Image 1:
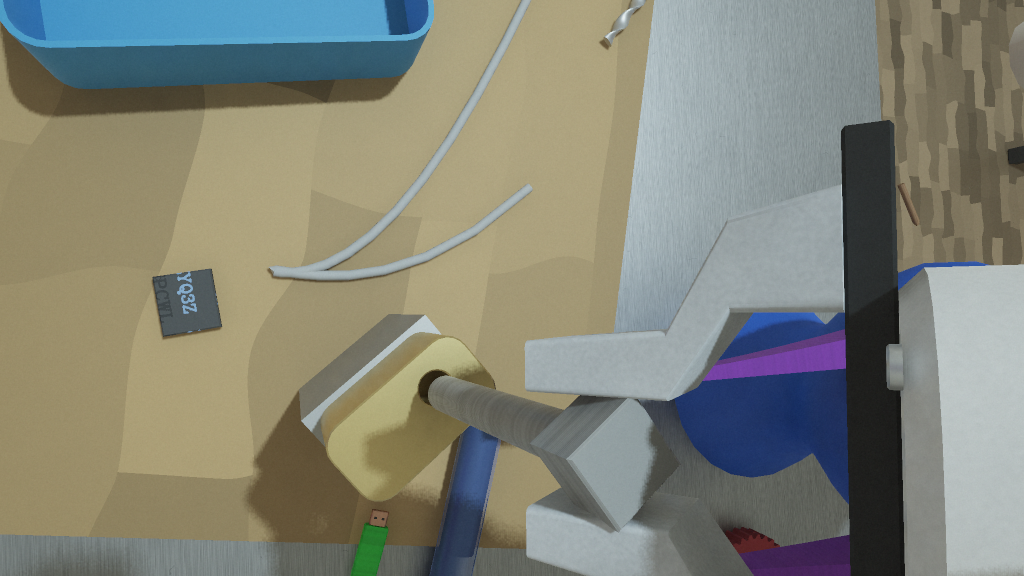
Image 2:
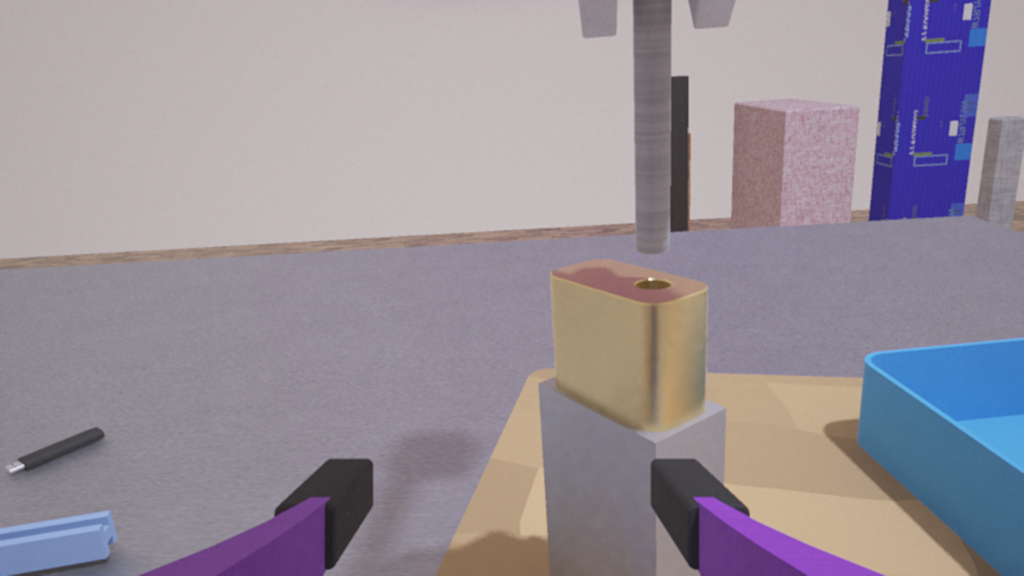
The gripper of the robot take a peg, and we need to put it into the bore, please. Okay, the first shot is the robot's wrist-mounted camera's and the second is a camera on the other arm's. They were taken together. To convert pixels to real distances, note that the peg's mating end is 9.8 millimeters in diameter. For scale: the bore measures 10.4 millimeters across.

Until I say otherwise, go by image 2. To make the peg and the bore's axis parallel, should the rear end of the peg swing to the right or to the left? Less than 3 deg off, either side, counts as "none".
none
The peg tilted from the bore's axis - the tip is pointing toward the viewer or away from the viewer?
away
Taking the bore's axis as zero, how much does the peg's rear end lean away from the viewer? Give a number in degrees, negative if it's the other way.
-6.0
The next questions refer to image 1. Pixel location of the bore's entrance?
[436, 388]
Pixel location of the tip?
[445, 393]
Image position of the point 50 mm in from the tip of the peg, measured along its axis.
[525, 423]
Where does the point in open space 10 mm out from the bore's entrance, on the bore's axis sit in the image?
[444, 392]
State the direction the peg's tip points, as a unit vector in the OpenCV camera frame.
[-0.42, 0.03, 0.91]
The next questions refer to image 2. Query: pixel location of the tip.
[652, 248]
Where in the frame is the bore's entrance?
[653, 283]
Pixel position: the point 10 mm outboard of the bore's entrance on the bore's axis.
[652, 251]
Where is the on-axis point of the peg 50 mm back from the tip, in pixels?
[652, 69]
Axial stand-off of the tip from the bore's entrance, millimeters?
10.8 mm
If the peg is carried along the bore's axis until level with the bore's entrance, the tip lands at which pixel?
[652, 283]
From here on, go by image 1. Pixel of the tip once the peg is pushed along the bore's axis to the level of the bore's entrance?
[436, 389]
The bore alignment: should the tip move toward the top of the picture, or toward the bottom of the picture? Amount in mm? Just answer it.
up, 0.1 mm
